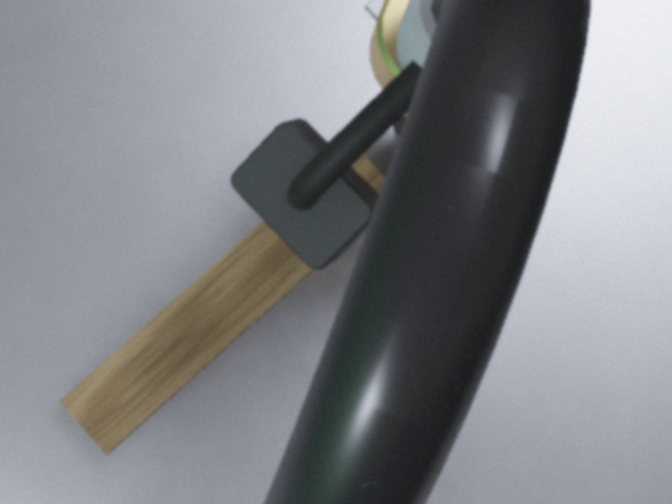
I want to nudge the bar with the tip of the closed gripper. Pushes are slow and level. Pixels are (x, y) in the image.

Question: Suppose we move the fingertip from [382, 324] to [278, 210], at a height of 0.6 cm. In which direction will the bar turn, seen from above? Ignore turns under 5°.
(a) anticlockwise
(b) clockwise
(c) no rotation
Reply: a
